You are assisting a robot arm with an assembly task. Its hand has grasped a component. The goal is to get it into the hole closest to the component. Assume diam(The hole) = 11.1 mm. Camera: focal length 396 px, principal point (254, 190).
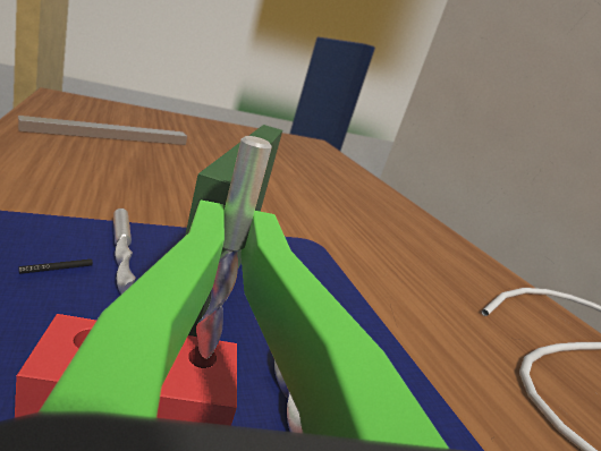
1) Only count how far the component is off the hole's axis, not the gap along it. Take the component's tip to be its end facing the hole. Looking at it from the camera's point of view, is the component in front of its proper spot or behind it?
behind

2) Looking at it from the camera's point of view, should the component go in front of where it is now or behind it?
front
